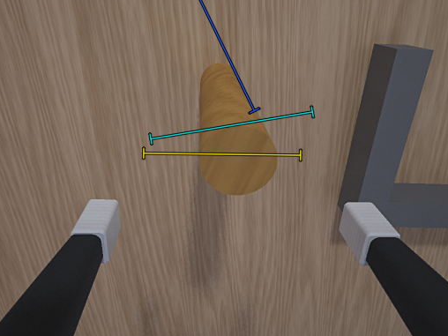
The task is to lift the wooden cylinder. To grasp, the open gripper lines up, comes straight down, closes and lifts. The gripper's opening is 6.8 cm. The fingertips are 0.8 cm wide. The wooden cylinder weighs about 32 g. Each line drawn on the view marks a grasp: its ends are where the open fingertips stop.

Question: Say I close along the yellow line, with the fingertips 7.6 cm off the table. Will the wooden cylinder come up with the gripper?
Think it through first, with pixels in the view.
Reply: Open fingertips: [143, 153] and [300, 155]
Way in: clear.
The fingers overlap it by 3.3 cm from their tips.
They only catch its edge, so the first finger pushes it aside.
Answer: No
